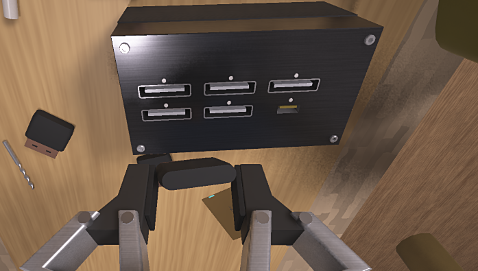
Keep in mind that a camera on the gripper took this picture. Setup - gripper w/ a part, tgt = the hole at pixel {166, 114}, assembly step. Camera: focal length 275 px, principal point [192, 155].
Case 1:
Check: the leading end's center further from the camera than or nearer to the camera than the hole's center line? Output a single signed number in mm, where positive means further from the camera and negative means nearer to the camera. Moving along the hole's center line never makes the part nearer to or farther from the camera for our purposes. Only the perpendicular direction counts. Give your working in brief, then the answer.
Leading end at [184, 165], hole at [166, 114]
Gap along the axis ≈ 23.2 mm
Pushed straight in, it lands at [182, 139]
Its miss has a component of 25.3 px further from the camera
Scale that way ≈ 1.5 px/mm
Offset = 25.3 / 1.5 = 16.9 mm
So: 16.9
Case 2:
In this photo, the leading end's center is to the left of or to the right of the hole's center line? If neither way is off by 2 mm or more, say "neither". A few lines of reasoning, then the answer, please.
Leading end at [184, 165], hole at [166, 114]
Gap along the axis ≈ 23.2 mm
Pushed straight in, it lands at [182, 139]
Its miss has a component of 15.4 px to the right
Scale that way ≈ 1.76 px/mm
Offset = 15.4 / 1.76 = 8.8 mm
So: Right
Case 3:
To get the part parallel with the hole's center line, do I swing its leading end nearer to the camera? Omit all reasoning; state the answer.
Yes
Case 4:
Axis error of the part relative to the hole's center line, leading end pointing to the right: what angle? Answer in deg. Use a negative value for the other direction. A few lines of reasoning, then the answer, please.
Leading end at [184, 165]
30 mm back along its center line: [196, 174]
If it were straight, that would be at [187, 209]
The difference has a component of 9.2 px to the right
At about 2.35 px/mm, that's 9.2 / 2.35 = 3.9 mm
Its rear end leans asin(3.9 / 30) = 7° that way, so its leading end points to the left
So: -7
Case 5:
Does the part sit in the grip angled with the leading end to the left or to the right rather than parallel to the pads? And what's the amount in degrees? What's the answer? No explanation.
12° left
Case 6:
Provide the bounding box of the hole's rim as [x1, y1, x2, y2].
[142, 108, 190, 120]
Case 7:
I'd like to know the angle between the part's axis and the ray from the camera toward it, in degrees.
12
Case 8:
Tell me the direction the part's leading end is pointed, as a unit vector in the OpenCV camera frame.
[-0.19, -0.09, 0.98]
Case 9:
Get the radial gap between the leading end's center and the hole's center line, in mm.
19.0
